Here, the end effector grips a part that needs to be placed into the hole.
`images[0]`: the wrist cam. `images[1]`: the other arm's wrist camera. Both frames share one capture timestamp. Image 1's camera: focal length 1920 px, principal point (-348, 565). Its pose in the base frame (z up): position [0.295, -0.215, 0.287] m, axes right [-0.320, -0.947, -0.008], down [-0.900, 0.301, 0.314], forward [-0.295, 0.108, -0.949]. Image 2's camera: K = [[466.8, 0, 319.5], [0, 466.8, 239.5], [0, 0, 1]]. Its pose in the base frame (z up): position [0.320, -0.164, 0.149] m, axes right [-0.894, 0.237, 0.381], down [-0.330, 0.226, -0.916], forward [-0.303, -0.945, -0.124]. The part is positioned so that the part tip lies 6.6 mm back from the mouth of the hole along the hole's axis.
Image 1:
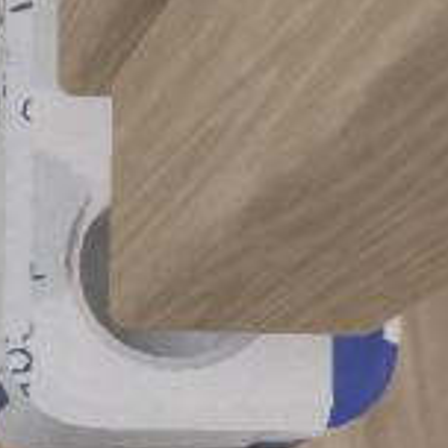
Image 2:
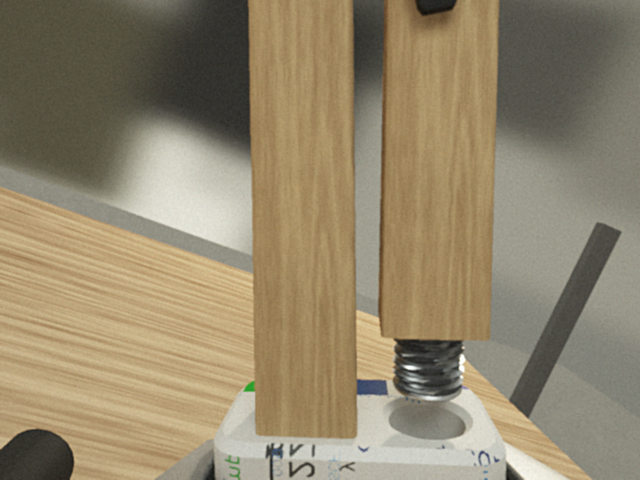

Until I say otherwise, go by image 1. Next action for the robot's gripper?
It's lined up and straight, so slide it straight in.
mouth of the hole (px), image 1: (175, 263)
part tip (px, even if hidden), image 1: (197, 246)
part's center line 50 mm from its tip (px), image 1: (402, 55)
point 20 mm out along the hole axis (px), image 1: (236, 206)
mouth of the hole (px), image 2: (426, 415)
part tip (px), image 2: (427, 387)
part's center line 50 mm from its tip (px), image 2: (432, 166)
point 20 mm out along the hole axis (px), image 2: (428, 331)
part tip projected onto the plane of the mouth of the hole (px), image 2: (426, 415)
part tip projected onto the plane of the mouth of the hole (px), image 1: (178, 263)
